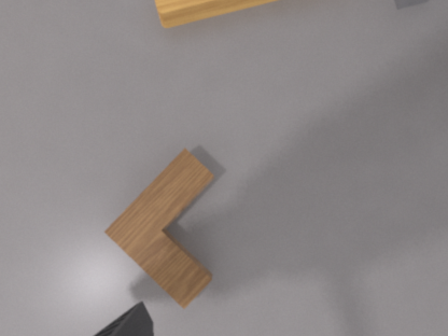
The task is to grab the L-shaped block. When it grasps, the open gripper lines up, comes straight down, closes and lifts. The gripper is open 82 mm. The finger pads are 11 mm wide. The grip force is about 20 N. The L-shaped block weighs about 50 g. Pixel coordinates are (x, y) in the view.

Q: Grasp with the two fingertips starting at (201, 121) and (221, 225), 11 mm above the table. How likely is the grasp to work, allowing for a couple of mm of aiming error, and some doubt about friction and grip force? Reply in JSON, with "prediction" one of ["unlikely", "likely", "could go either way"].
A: {"prediction": "unlikely"}
